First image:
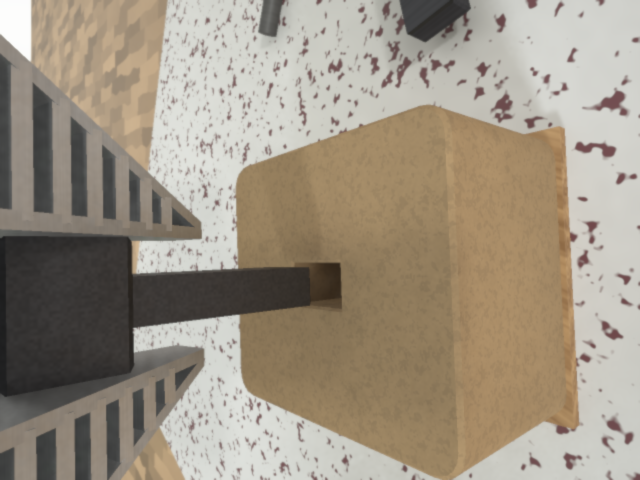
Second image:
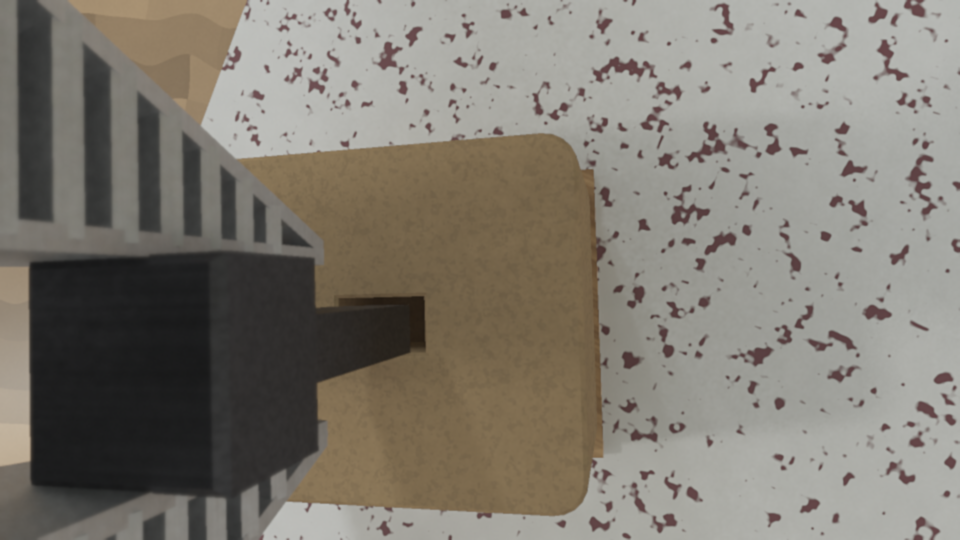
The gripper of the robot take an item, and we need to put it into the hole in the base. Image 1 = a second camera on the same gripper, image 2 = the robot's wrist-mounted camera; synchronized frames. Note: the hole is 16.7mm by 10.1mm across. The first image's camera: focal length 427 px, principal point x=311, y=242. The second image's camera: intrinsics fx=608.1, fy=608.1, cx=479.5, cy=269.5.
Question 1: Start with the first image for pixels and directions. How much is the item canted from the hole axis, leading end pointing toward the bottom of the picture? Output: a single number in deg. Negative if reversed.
0

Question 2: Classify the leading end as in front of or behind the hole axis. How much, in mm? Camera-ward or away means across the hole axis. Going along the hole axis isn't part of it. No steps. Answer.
0.7 mm behind

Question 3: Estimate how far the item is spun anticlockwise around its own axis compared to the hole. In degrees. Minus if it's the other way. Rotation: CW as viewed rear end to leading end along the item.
0

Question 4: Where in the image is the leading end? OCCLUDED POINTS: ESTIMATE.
x=290, y=284

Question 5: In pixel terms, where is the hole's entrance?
x=314, y=284

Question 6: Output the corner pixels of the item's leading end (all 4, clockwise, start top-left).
x=273, y=269, x=309, y=270, x=310, y=302, x=274, y=298

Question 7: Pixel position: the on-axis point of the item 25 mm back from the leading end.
x=182, y=294

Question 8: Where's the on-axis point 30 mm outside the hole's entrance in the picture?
x=190, y=296

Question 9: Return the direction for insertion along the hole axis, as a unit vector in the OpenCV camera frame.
[0.78, -0.01, 0.63]

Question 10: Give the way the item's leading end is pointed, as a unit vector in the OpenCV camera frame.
[0.77, 0.00, 0.64]

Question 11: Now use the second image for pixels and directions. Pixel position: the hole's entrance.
x=380, y=324

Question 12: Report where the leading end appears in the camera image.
x=370, y=329

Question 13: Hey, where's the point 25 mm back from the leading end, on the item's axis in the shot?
x=292, y=343

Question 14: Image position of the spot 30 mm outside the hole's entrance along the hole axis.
x=294, y=338

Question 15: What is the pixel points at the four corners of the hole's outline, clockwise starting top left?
x=337, y=298, x=423, y=295, x=424, y=352, x=338, y=353

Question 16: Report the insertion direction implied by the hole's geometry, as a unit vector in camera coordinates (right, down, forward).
[0.22, 0.03, 0.97]

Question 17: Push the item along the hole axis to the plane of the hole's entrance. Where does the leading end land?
x=384, y=326

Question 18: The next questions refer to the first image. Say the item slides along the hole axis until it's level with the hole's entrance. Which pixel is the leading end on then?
x=312, y=283

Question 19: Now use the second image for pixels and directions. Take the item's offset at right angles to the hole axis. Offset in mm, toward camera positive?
0.7 mm

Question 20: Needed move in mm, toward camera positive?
-0.7 mm
